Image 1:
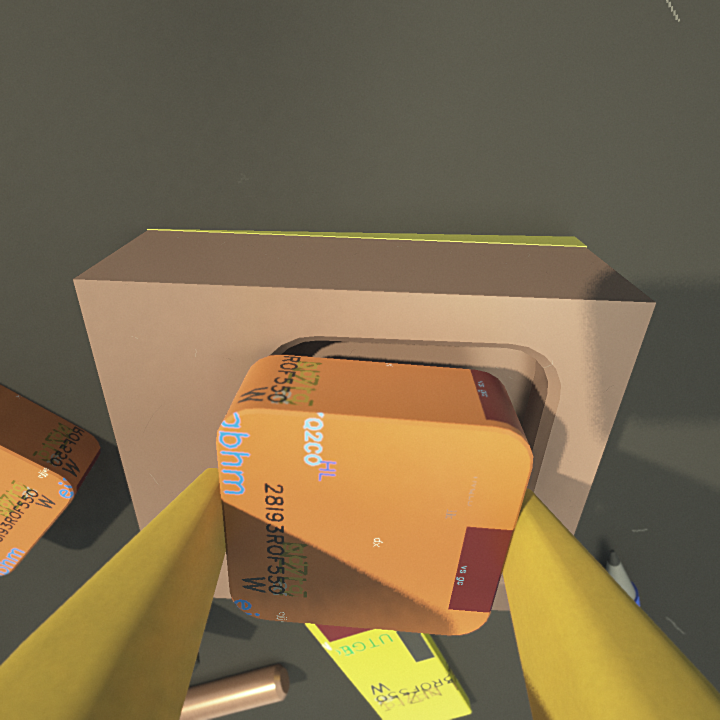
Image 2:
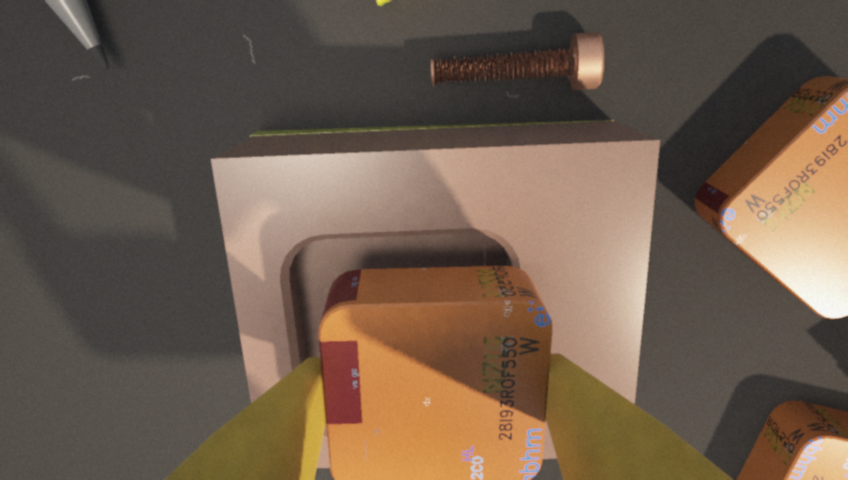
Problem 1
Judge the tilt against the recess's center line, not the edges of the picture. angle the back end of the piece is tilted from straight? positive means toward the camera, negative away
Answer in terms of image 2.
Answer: -1.8°

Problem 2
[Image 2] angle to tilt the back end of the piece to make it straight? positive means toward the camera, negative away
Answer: +1.8°

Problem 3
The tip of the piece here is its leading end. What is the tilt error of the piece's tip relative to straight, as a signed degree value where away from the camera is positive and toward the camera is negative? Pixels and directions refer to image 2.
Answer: -1.8°

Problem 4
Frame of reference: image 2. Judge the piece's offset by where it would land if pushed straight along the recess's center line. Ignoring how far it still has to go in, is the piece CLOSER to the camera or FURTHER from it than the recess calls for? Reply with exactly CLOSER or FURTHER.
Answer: FURTHER

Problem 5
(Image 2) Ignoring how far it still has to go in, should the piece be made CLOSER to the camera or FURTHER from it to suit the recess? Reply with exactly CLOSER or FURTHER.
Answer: CLOSER

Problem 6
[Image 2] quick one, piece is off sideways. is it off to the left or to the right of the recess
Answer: to the right

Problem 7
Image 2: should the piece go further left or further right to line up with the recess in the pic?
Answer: further left

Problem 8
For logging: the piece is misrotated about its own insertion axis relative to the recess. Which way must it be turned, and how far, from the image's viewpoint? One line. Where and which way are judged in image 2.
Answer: counterclockwise 1.7 degrees

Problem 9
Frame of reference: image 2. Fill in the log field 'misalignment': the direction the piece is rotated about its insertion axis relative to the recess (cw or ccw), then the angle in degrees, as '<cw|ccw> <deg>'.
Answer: cw 1.7

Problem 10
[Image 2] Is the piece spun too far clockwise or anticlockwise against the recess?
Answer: clockwise
